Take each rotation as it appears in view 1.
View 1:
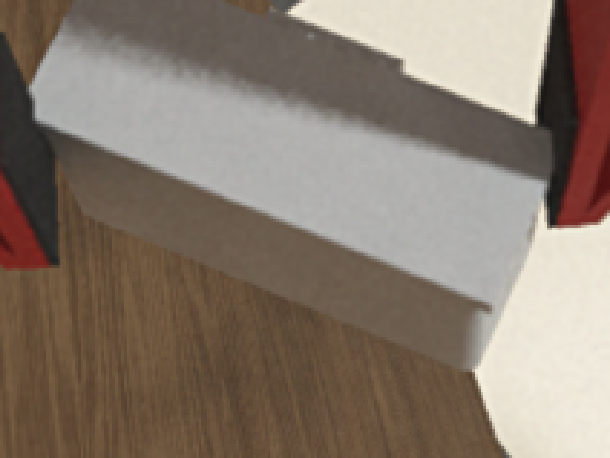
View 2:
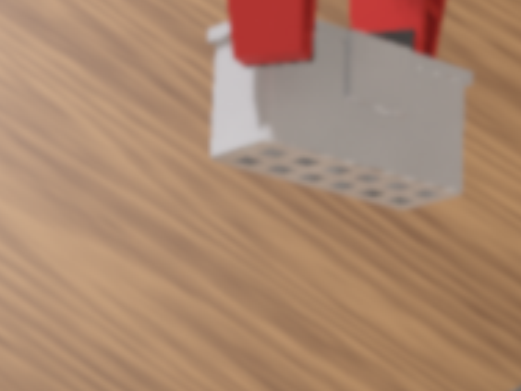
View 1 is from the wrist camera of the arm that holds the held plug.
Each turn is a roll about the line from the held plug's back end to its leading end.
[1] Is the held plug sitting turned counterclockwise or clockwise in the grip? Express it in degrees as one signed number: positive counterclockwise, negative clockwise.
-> -28.0
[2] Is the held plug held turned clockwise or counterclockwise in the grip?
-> Clockwise
